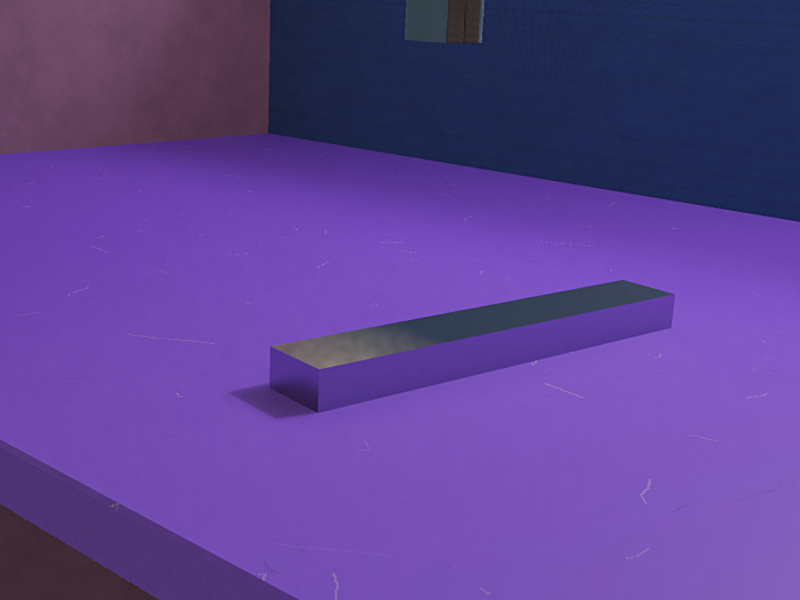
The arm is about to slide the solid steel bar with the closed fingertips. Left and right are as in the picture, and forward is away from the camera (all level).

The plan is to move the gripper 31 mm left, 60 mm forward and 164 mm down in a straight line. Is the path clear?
No
